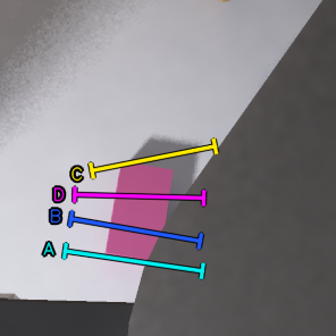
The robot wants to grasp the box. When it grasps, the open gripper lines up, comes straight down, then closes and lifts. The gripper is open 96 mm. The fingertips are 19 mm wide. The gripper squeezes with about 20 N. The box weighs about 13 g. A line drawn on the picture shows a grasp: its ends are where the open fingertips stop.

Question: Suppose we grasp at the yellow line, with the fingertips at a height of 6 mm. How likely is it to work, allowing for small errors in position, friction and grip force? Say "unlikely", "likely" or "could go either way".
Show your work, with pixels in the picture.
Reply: Open fingertips: [91, 170] and [214, 146]
Way in: clear.
The fingers overlap it by 14 mm from their tips.
They meet a corner or a slope.
That's too steep for friction to hold.
Answer: unlikely
